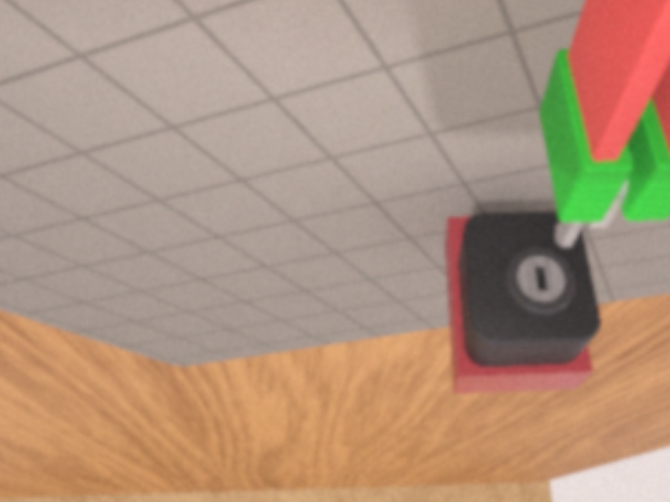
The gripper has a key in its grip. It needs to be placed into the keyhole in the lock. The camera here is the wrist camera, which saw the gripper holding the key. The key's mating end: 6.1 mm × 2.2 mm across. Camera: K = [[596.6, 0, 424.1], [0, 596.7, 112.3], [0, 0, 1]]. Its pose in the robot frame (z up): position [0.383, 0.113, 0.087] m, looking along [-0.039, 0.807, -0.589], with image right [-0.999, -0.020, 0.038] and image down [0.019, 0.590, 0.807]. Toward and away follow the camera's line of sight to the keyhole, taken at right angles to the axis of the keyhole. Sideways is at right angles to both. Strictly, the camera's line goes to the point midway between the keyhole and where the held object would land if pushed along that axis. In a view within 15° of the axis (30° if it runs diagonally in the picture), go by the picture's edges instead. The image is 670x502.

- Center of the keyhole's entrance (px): (541, 278)
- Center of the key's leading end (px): (561, 239)
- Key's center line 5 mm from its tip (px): (565, 229)
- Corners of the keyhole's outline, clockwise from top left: (534, 266), (544, 266), (548, 290), (538, 290)
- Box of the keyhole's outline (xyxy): [534, 266, 548, 290]
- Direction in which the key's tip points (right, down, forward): [-0.02, 0.59, 0.81]
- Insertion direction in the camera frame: [-0.02, 0.59, 0.81]
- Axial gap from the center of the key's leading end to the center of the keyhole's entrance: 24.4 mm
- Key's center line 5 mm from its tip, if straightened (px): (565, 229)
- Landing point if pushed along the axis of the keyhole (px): (541, 278)
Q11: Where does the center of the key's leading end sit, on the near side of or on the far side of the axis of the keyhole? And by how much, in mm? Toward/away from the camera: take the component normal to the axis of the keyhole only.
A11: 0.0 mm
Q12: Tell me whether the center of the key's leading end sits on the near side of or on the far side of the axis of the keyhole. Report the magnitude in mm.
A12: 0.0 mm
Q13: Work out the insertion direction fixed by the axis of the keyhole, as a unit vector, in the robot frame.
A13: [0.00, 1.00, 0.00]
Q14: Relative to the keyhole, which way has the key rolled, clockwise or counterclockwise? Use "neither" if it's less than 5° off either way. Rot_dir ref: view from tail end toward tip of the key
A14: neither
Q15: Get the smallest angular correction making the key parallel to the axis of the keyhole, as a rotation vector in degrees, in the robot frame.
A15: [0, 0, 0]
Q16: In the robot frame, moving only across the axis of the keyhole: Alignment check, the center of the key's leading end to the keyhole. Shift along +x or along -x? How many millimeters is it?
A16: +x, 0.1 mm
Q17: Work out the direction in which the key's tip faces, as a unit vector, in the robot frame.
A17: [0.00, 1.00, 0.00]
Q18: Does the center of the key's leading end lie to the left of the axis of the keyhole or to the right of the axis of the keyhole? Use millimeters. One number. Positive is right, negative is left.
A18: 0.2
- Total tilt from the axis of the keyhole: 0°
